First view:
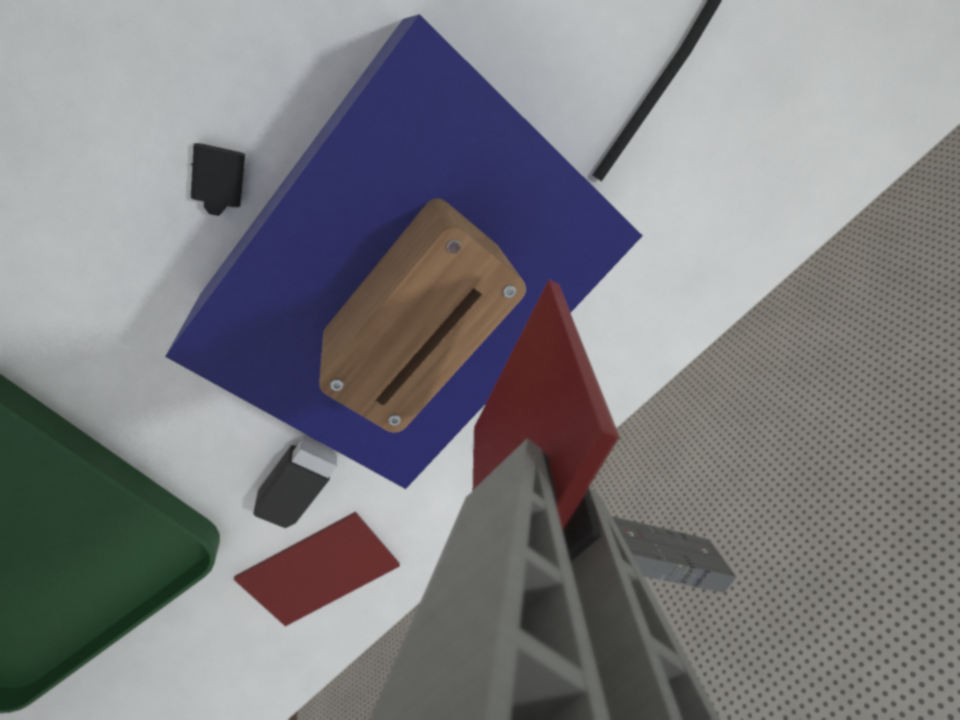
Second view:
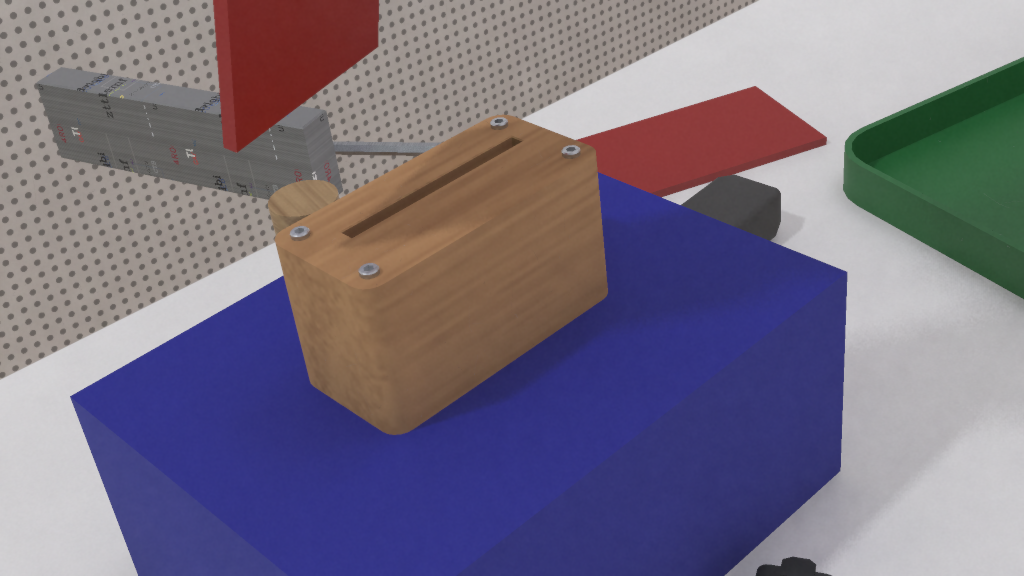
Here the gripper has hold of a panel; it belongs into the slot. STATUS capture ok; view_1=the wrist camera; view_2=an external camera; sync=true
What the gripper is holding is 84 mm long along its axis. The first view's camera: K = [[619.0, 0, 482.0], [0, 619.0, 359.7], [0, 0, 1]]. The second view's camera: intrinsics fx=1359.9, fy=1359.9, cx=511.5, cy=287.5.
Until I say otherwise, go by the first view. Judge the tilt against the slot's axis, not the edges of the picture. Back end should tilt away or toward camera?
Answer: away

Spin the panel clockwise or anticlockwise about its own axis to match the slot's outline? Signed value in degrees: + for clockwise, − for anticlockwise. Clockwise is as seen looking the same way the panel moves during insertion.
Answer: +17

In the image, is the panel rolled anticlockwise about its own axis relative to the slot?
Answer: Yes

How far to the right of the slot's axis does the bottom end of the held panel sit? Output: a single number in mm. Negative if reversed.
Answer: +24.6

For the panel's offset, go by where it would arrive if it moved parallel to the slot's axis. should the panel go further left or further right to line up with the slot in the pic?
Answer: further left

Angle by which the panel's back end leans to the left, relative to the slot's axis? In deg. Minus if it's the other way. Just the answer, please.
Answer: +9

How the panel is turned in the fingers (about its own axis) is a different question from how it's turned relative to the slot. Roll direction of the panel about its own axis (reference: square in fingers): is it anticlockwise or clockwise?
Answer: Anticlockwise

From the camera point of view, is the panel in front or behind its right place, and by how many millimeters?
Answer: In front, 1.5 mm

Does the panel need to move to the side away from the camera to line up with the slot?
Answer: Yes
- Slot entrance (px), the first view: (427, 349)
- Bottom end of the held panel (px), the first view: (514, 358)
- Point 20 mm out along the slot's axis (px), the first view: (434, 377)
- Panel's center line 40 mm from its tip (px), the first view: (522, 425)
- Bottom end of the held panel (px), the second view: (305, 94)
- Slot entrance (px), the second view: (435, 184)
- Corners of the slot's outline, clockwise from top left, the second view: (341, 231), (511, 136), (522, 140), (351, 237)
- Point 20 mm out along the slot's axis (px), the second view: (422, 106)
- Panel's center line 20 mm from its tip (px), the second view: (303, 11)
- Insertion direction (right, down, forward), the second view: [0.11, 0.82, 0.57]
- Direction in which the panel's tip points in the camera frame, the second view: [-0.08, 0.77, 0.64]
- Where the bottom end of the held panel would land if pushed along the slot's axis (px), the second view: (330, 210)
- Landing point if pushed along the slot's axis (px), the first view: (493, 319)
